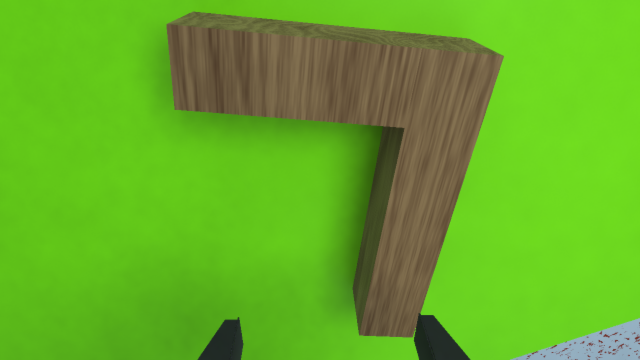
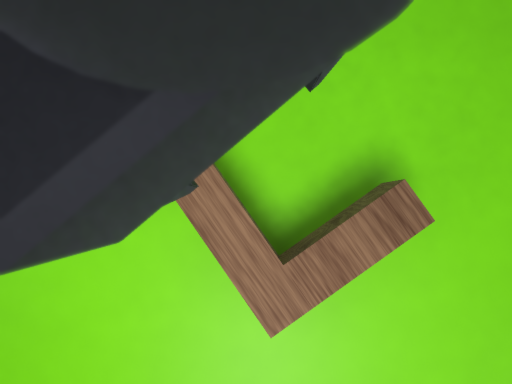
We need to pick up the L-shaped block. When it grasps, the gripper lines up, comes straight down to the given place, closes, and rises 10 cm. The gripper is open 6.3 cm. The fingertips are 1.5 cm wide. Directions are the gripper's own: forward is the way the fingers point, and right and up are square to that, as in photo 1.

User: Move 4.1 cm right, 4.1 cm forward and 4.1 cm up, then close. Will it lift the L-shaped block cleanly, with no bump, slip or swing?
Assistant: Yes

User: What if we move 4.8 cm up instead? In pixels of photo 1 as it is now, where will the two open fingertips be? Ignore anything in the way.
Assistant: (225, 222) and (436, 218)

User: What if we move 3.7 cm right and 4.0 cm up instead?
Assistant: (349, 240) and (550, 237)

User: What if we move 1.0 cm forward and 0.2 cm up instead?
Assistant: (244, 304) and (410, 300)

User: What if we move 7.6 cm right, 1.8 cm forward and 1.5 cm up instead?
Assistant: (442, 259) and (602, 256)

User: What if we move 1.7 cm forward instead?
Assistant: (247, 294) and (405, 291)

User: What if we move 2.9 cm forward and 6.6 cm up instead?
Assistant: (234, 127) and (419, 125)
